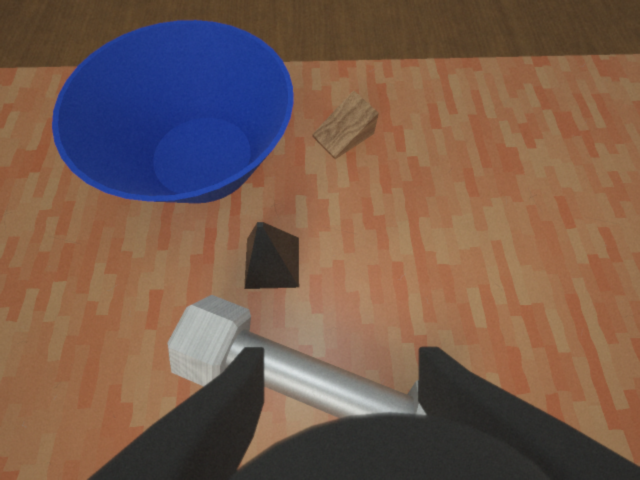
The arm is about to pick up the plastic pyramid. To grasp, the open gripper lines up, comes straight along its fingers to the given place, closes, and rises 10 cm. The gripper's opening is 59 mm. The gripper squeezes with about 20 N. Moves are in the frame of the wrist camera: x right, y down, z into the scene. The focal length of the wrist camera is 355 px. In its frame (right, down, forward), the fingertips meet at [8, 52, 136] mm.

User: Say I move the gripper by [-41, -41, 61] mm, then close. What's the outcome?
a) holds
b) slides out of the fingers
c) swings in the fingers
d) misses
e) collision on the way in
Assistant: d

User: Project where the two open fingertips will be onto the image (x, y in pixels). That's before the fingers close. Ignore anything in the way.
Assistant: [208, 259] and [314, 259]
